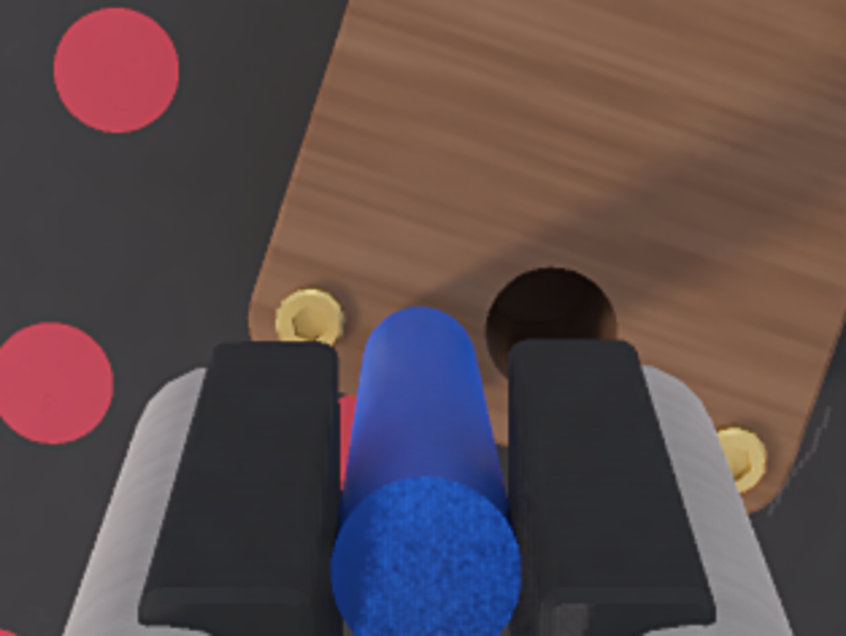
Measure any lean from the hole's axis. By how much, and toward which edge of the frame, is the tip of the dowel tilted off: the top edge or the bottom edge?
7° toward the bottom edge
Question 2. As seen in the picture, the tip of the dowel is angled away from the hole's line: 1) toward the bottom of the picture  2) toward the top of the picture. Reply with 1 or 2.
1
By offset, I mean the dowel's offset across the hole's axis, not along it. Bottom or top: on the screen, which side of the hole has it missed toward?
bottom
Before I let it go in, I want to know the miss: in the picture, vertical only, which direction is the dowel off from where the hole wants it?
Down
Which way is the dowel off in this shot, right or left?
It's off to the left.
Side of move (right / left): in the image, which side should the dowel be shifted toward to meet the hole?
Right
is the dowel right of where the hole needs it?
no
